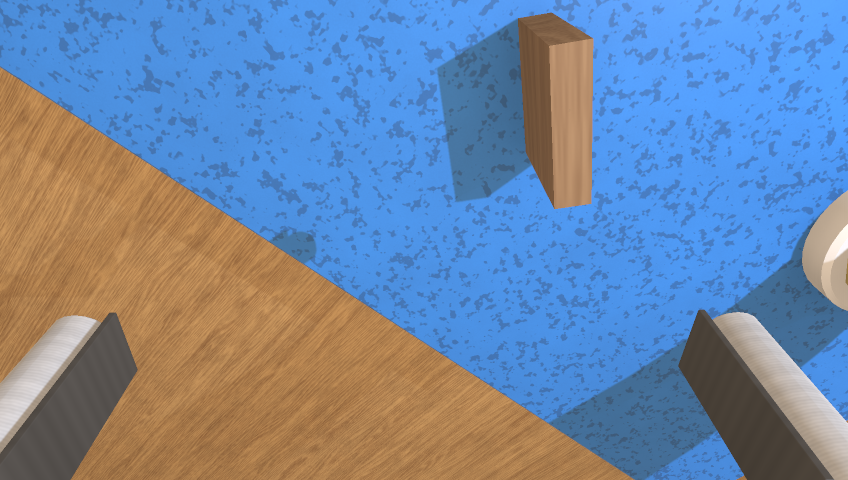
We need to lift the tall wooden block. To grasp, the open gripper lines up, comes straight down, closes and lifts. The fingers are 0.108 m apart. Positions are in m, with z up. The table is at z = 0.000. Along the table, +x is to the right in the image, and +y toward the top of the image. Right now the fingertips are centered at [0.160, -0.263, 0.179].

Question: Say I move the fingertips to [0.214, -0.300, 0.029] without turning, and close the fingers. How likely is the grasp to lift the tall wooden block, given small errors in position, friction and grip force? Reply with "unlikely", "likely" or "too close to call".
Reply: likely
